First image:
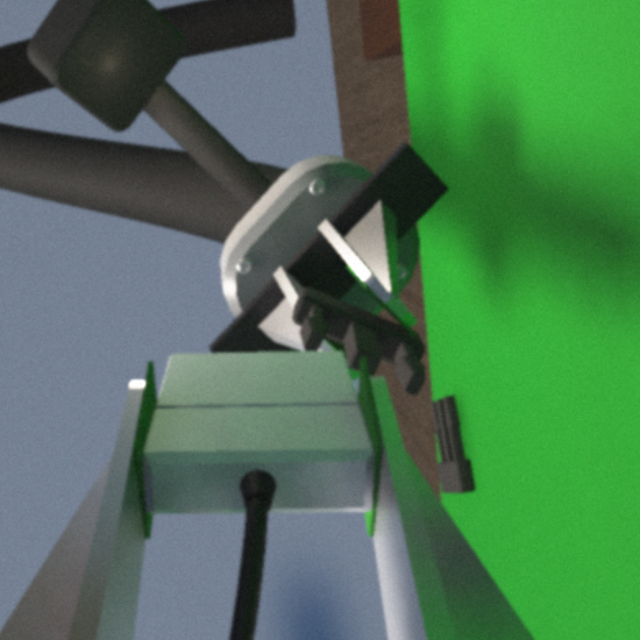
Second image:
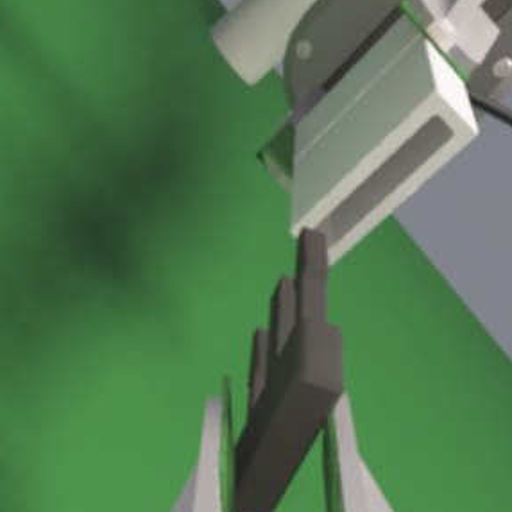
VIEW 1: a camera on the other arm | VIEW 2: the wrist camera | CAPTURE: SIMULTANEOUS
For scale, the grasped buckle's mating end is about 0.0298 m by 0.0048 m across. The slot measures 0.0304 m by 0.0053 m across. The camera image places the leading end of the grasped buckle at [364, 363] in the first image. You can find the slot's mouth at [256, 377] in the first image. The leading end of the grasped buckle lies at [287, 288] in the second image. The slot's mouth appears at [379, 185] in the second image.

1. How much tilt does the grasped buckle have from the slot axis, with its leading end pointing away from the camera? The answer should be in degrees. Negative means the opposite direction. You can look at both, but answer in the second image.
-6

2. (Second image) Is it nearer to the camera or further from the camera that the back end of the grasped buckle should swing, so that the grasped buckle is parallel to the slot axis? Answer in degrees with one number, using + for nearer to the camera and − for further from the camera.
+6

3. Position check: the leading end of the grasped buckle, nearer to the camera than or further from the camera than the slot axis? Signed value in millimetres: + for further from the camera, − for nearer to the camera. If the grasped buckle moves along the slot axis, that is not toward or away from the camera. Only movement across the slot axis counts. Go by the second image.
+16.0

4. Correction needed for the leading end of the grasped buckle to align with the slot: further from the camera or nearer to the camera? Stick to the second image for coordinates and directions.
nearer

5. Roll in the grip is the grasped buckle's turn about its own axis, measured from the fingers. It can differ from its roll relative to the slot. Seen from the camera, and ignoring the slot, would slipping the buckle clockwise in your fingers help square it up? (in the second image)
No

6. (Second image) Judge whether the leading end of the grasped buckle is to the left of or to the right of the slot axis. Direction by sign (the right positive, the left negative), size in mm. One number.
-17.1

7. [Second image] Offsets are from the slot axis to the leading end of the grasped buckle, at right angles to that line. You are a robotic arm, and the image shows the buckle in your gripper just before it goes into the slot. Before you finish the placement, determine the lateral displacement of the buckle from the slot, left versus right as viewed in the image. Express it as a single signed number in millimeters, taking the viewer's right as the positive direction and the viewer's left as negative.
-17.1 mm

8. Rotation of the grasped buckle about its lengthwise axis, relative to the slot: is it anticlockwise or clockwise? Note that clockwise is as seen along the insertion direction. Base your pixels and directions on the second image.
anticlockwise
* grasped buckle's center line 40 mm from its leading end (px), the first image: [357, 325]
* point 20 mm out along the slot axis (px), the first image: [256, 348]
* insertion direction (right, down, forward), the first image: [-0.04, 0.43, -0.90]
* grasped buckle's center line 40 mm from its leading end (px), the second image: [281, 439]
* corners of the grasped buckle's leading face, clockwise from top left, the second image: [302, 225], [327, 234], [274, 344], [251, 337]
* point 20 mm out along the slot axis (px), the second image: [385, 237]
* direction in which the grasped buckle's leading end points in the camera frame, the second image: [0.07, -0.74, 0.66]
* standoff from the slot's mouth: 7.4 mm
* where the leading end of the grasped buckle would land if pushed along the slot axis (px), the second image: [288, 269]
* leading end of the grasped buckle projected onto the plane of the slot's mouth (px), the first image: [368, 374]
